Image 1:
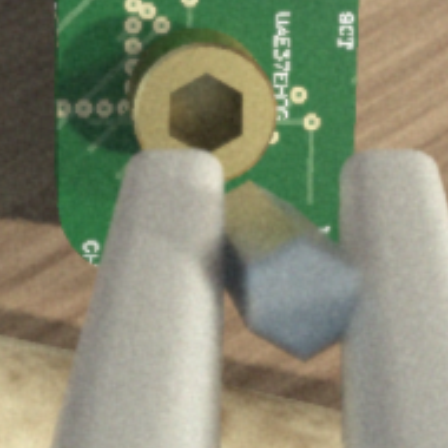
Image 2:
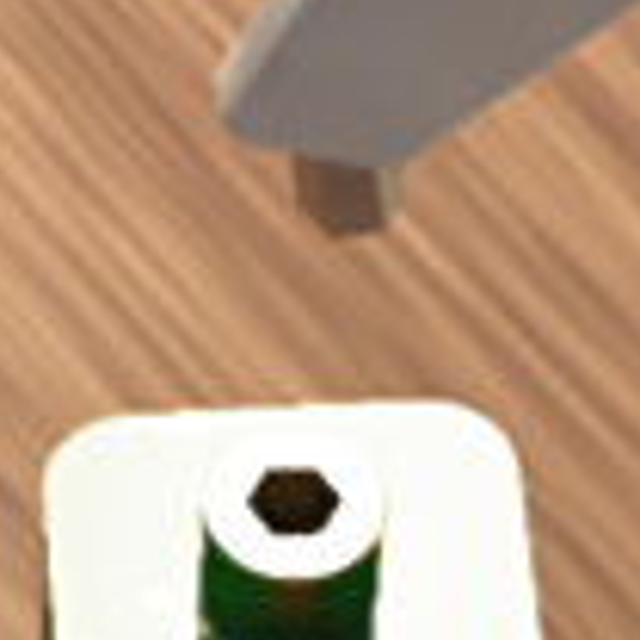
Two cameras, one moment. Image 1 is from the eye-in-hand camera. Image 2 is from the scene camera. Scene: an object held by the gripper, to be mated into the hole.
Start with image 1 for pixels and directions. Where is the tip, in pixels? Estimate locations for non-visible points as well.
[248, 229]
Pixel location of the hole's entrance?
[206, 114]
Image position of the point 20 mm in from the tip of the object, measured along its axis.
[273, 260]
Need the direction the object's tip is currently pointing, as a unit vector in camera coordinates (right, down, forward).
[-0.10, -0.07, 0.99]
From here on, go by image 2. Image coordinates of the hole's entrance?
[293, 501]
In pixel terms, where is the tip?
[353, 201]
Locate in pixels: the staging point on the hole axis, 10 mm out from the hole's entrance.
[298, 416]
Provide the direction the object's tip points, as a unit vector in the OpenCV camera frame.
[0.13, 0.54, 0.83]
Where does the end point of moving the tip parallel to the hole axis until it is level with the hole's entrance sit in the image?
[334, 496]
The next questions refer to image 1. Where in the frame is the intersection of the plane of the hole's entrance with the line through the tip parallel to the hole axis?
[208, 145]
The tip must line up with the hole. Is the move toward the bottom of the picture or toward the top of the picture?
up
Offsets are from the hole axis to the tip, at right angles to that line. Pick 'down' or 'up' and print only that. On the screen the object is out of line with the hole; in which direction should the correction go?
up
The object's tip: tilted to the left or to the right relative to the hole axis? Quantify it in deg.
right, 1.5 deg
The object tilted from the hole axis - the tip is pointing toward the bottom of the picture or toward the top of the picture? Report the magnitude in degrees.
down, 7.4 deg
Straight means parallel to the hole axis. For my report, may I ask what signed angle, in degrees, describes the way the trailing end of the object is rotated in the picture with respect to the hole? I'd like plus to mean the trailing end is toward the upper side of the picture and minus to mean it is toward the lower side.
+7.4°
